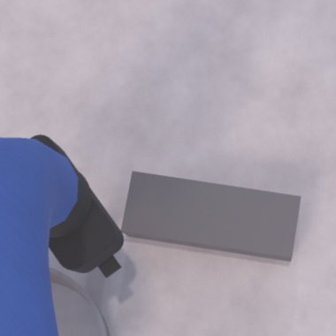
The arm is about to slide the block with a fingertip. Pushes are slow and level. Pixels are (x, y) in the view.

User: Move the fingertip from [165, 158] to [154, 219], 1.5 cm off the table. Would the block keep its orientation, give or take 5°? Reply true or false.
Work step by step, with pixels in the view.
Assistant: In the view, it goes mostly down.
The center of mass is at [212, 217].
The push's line passes left of the center of mass.
Pushing down, left of the center of mass, turns it counterclockwise.
Answer: false
